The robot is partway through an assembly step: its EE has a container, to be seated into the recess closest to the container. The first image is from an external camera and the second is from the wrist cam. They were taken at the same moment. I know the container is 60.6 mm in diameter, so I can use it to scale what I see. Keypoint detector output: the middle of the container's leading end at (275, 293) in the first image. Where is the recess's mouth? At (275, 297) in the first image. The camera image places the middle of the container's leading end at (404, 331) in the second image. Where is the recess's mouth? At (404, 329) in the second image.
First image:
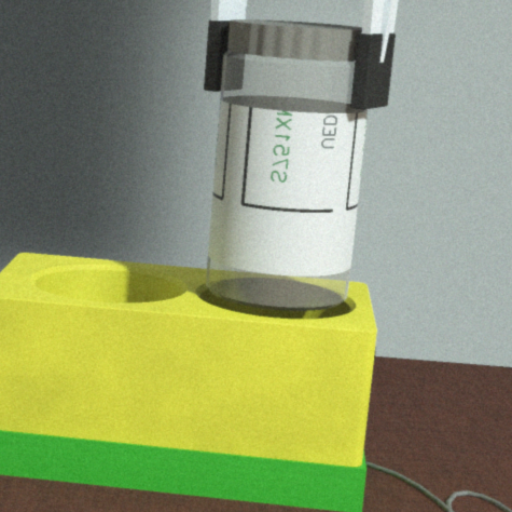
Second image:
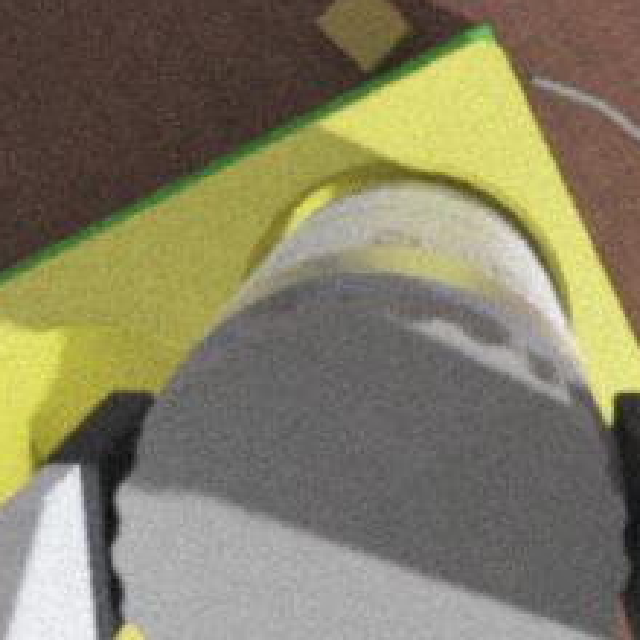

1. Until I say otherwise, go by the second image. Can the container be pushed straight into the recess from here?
Yes. It's lined up and straight, so push it straight in.
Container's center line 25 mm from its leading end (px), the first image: (281, 236)
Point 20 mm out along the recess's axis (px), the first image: (279, 251)
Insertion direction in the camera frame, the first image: [-0.06, 0.96, 0.26]
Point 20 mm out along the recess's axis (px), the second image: (401, 354)
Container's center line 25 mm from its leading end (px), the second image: (400, 363)
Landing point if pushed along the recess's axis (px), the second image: (404, 329)
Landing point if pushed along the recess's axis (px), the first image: (275, 297)
